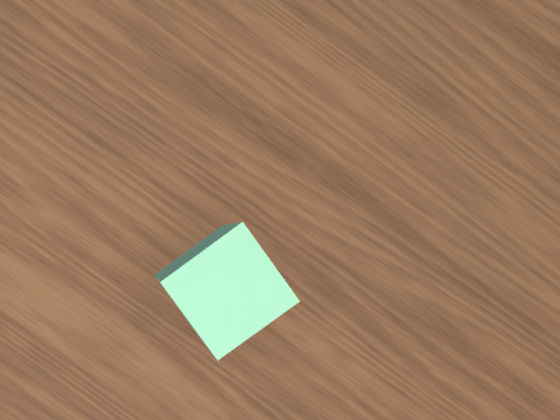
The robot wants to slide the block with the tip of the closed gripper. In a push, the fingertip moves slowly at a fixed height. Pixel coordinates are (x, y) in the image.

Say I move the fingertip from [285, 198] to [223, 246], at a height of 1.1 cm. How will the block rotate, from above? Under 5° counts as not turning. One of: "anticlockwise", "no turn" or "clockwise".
anticlockwise
